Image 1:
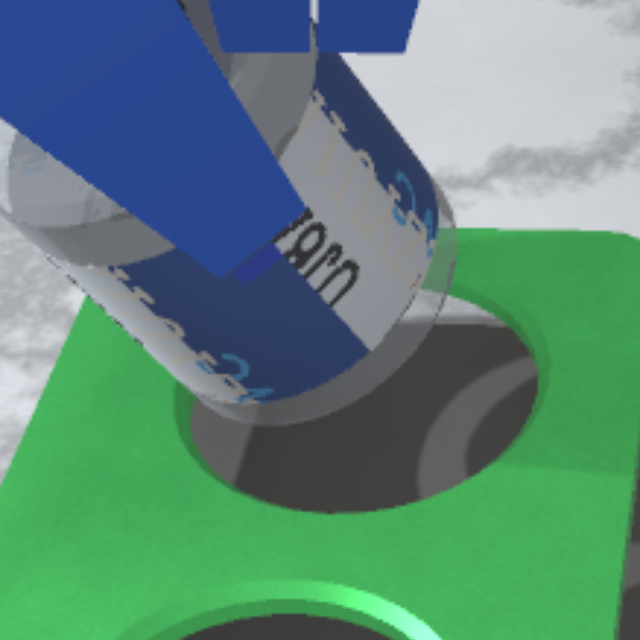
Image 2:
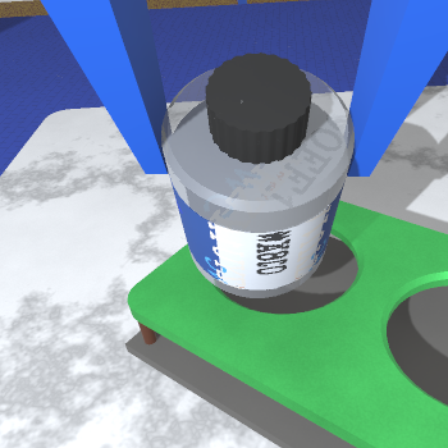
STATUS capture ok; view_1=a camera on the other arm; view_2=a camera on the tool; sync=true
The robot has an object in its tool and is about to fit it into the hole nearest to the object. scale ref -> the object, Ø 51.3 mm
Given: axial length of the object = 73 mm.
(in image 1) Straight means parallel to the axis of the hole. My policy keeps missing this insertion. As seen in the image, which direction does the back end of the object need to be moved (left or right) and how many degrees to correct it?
Right, 21 degrees

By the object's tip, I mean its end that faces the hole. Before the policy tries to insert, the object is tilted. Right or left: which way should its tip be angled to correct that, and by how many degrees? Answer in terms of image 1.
Left, 21 degrees

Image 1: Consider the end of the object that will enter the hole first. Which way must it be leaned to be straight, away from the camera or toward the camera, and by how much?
Toward the camera, 12°

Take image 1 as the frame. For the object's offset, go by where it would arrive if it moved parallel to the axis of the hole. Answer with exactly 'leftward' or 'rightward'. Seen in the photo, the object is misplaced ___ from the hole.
leftward

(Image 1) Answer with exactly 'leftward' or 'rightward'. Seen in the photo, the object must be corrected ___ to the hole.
rightward

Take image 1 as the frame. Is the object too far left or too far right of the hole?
left

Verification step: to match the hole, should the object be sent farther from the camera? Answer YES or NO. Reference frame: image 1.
NO
